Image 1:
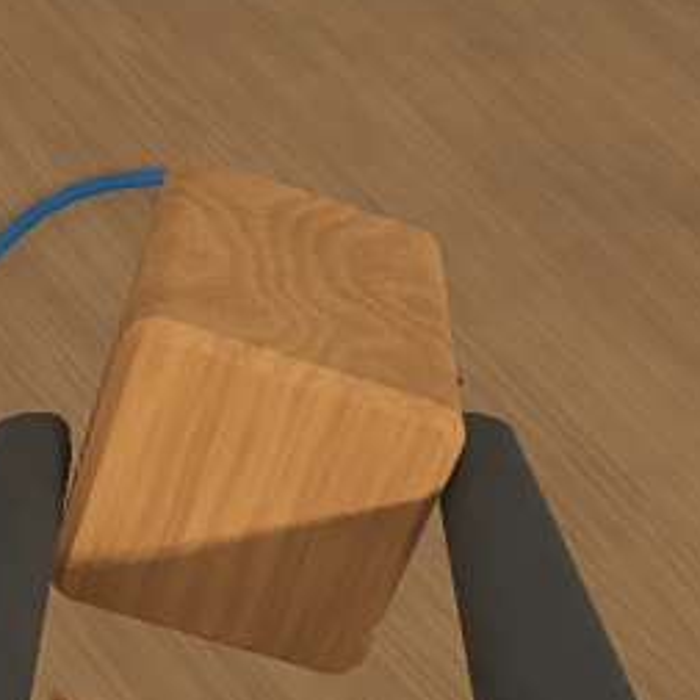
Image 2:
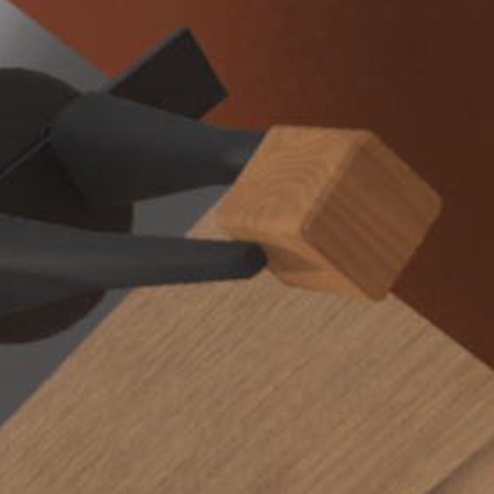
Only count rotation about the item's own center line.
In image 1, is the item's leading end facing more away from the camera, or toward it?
Away

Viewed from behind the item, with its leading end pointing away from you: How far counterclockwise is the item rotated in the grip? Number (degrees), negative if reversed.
-18

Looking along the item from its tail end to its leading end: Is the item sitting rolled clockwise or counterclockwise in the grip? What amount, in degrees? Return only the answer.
Clockwise, 18°
